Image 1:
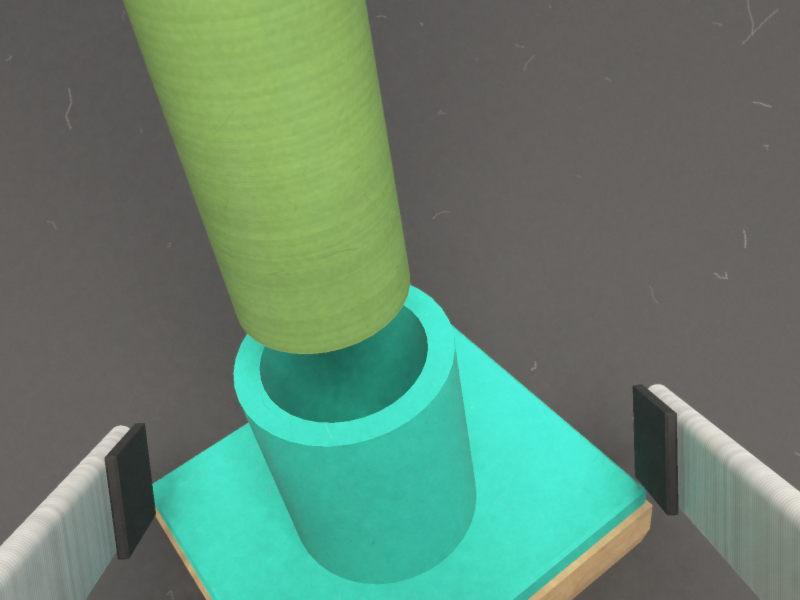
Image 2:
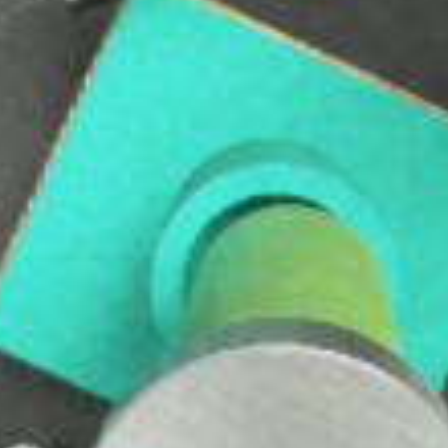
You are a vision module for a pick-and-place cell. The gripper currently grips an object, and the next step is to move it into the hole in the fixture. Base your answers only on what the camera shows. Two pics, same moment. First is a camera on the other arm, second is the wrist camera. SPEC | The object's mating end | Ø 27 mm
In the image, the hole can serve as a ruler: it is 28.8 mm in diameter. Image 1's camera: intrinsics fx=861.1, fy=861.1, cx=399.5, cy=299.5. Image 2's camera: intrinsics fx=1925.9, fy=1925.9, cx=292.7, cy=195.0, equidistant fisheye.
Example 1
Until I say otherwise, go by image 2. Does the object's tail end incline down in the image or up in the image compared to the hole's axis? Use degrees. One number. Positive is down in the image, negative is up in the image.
0

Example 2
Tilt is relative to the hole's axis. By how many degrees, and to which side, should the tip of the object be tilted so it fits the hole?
2° to the left
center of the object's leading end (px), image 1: (322, 289)
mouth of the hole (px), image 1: (343, 353)
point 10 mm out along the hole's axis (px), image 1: (331, 312)
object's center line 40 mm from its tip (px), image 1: (260, 47)
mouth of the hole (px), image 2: (275, 287)
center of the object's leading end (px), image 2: (289, 299)
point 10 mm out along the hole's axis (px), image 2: (276, 298)
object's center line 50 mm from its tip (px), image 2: (286, 373)
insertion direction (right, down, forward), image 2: [-0.03, -0.12, 0.99]
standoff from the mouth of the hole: 17.3 mm
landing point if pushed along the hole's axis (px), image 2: (286, 279)
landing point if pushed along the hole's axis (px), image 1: (343, 362)

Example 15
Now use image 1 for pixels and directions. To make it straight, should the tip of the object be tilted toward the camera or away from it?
The tip should be tilted 2° away from the camera.

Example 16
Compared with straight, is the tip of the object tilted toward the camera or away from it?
The tip is tilted 2° toward the camera.

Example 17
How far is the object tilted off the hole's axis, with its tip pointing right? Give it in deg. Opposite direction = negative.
-1

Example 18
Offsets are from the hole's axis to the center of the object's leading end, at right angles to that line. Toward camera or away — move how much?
2.0 mm away from the camera.

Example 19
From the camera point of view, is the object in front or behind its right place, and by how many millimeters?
In front, 2.0 mm
